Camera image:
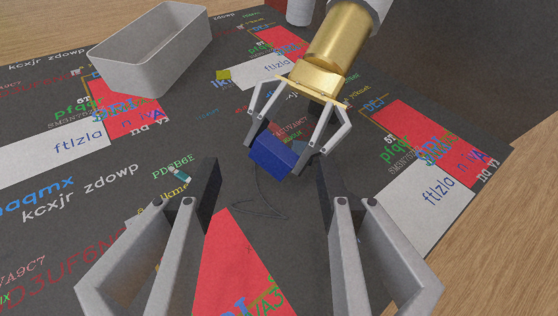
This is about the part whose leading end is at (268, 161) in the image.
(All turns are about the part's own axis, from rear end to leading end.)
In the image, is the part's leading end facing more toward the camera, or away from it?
Toward
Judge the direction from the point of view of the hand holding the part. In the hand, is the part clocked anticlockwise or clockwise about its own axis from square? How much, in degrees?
15 degrees anticlockwise
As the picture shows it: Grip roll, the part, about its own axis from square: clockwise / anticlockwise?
Clockwise
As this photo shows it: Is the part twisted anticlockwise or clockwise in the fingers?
Clockwise
